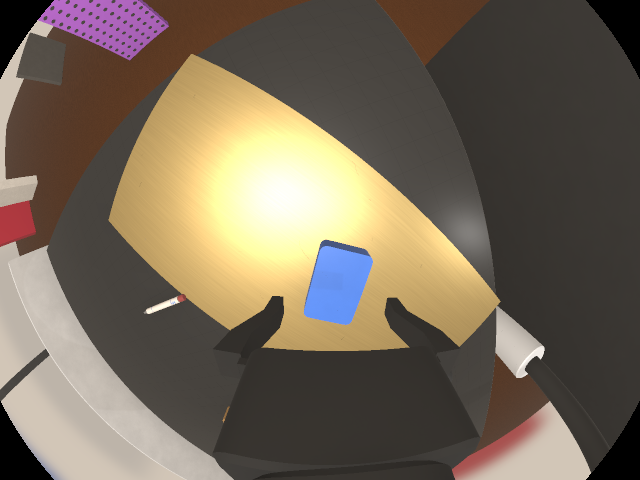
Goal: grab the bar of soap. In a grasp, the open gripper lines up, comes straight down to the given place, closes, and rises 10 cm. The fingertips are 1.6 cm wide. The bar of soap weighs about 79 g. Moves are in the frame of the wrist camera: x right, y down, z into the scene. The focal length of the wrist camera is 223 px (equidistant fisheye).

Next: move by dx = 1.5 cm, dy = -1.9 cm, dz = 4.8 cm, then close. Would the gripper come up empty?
No

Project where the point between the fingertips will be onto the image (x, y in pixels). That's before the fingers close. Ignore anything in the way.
[347, 275]

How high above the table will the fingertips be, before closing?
1.1 cm

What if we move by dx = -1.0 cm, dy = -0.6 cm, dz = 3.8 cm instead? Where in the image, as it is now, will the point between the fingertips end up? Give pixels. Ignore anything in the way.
[322, 289]

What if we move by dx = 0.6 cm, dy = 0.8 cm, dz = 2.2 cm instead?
[340, 308]

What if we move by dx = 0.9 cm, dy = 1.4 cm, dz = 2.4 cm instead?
[342, 313]

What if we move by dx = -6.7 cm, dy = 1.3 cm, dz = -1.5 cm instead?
[251, 326]

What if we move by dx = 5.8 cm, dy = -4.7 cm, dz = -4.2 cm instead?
[428, 251]

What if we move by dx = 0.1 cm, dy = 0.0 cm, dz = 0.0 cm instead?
[336, 306]

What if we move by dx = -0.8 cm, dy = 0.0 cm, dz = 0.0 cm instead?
[325, 306]
